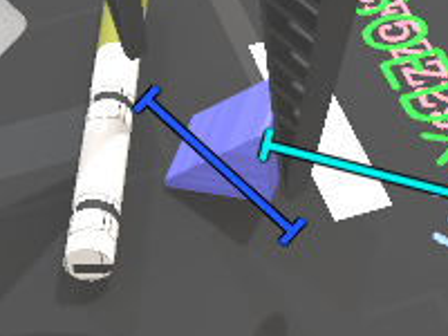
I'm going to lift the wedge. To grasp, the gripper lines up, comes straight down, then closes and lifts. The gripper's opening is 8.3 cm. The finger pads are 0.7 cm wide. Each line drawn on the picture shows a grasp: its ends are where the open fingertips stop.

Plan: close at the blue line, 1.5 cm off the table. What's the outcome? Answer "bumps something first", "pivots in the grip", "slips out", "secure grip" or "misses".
slips out
